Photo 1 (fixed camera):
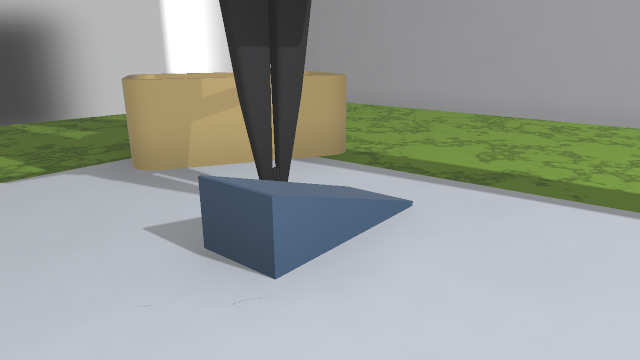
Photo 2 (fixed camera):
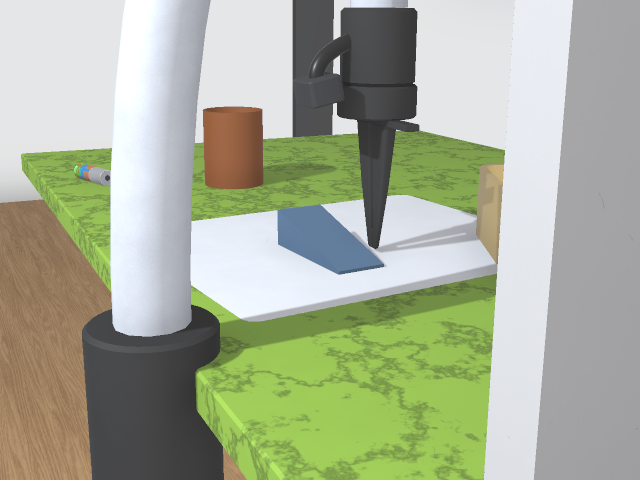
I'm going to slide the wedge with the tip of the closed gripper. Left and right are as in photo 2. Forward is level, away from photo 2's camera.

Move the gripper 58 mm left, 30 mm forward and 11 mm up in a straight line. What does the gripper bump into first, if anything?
The wedge
